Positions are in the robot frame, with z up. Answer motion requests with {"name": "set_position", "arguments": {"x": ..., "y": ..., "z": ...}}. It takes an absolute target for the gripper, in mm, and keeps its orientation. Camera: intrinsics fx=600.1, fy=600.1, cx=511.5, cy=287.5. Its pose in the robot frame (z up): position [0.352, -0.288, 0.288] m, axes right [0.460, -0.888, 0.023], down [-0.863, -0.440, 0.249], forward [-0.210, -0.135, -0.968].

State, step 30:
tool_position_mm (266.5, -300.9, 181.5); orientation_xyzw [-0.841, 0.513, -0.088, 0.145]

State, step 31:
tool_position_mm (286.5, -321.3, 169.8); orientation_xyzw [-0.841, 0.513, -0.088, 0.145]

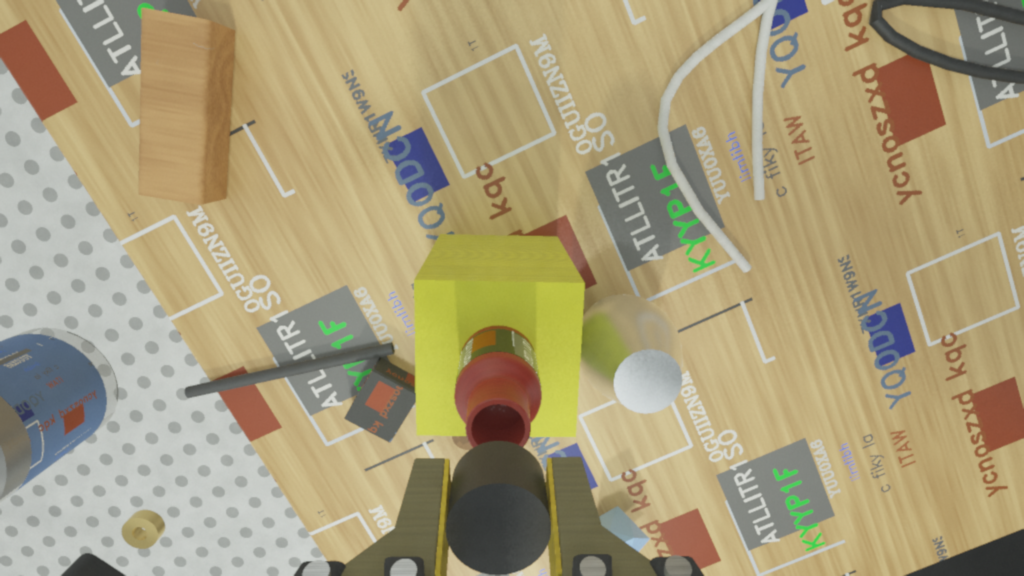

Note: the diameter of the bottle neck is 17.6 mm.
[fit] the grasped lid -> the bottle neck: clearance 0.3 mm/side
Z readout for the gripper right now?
169.8
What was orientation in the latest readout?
[-0.841, 0.513, -0.088, 0.145]
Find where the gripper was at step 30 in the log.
(266.5, -300.9, 181.5)
